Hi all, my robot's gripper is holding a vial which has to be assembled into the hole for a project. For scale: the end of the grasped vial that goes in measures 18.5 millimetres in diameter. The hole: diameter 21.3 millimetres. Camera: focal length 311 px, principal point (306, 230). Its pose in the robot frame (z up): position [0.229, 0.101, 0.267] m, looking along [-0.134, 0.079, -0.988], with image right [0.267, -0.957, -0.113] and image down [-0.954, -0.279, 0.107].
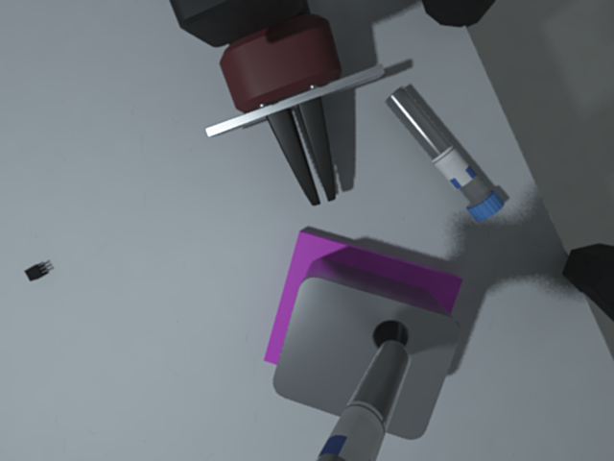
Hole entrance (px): (391, 337)
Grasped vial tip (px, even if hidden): (395, 354)
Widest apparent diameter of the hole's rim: 34 px
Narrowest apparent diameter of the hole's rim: 32 px
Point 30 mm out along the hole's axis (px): (399, 362)
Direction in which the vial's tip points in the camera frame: [0.47, -0.15, 0.87]
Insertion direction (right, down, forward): [0.11, -0.11, 0.99]
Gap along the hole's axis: 13 mm
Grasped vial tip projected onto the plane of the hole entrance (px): (391, 343)

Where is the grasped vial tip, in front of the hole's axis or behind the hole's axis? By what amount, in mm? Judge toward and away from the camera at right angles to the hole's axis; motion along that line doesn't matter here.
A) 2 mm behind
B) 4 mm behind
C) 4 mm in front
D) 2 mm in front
B

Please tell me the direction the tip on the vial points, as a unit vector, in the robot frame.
[0.15, -0.34, -0.93]

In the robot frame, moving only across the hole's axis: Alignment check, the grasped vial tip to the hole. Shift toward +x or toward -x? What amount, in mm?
4 mm +x

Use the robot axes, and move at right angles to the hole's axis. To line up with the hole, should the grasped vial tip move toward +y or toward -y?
+y

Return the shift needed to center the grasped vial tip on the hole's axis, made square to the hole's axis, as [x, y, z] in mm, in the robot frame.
[3.9, 1.5, 0.0]

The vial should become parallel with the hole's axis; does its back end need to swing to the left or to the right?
Right

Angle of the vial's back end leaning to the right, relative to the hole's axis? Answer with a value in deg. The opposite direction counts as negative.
-21
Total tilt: 22°
